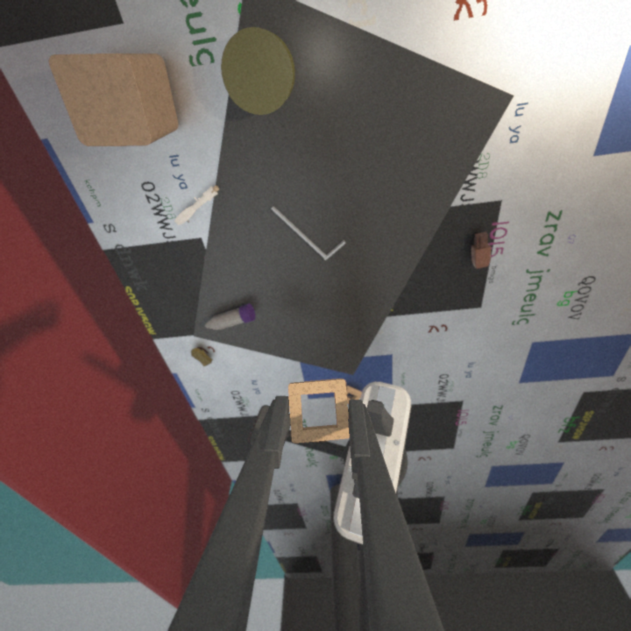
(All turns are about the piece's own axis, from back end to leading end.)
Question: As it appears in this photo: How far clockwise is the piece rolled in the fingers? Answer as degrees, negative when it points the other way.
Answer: -7
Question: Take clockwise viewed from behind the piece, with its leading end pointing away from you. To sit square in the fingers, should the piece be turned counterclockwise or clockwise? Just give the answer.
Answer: clockwise
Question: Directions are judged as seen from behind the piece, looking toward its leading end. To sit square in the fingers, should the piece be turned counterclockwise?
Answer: no
